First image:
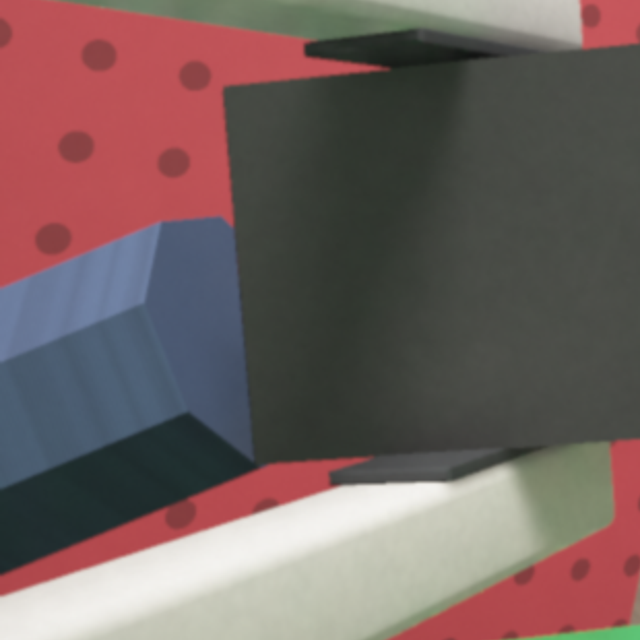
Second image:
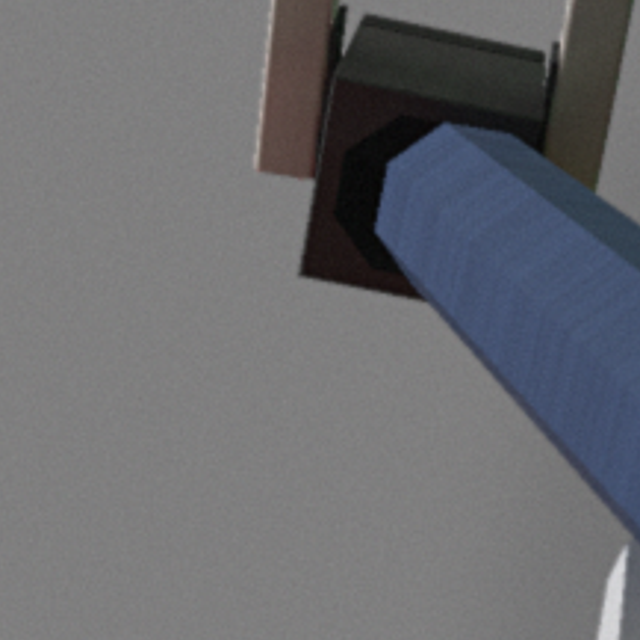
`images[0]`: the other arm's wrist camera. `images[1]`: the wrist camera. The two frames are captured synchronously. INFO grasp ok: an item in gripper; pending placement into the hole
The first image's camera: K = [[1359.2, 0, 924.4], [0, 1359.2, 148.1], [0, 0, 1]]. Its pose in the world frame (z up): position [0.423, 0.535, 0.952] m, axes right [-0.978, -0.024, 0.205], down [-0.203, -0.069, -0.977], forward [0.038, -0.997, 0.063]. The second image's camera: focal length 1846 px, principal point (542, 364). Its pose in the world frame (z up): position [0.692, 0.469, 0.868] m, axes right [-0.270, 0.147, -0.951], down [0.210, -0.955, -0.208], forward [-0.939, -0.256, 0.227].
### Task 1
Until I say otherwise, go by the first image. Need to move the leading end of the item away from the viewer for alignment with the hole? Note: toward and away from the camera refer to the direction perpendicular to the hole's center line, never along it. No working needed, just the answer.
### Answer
Yes

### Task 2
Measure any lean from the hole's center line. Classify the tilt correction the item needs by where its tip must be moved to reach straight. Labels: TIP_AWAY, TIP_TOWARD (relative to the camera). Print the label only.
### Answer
TIP_TOWARD

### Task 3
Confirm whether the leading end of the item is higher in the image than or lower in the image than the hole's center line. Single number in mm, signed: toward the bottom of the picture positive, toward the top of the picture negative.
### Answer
5.5

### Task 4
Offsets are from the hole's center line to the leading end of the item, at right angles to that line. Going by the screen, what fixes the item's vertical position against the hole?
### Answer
Bring it higher

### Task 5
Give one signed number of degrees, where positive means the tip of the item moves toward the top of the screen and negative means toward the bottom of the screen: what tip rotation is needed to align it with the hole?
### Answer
-17.6
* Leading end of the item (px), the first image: (240, 337)
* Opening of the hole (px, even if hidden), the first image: (338, 259)
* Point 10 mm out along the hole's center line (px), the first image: (223, 269)
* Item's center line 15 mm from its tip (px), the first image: (69, 408)
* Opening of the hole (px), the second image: (419, 199)
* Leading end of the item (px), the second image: (461, 209)
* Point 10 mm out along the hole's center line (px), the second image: (413, 222)
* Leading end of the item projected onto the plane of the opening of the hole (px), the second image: (463, 192)
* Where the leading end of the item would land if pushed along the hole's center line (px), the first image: (329, 330)

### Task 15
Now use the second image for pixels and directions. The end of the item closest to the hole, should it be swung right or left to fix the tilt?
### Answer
It should be swung right.

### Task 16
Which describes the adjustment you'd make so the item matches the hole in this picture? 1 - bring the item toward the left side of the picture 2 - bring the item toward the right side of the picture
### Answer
1
